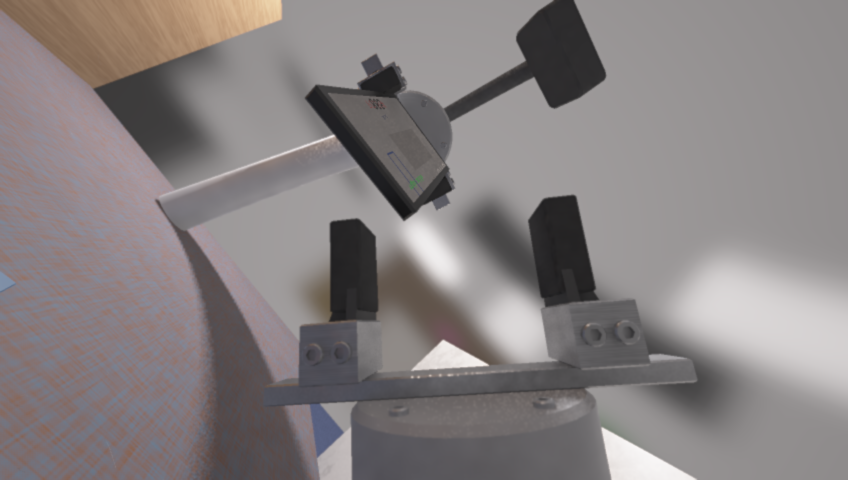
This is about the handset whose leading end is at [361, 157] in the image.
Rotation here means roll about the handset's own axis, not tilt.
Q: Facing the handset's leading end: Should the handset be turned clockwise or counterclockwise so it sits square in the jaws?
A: clockwise

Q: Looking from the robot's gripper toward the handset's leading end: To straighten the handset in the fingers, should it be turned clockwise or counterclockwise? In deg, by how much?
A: counterclockwise, 12°

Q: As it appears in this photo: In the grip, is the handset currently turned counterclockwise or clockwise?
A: counterclockwise

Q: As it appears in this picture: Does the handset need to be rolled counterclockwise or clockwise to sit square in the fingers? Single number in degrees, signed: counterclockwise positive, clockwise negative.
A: -12
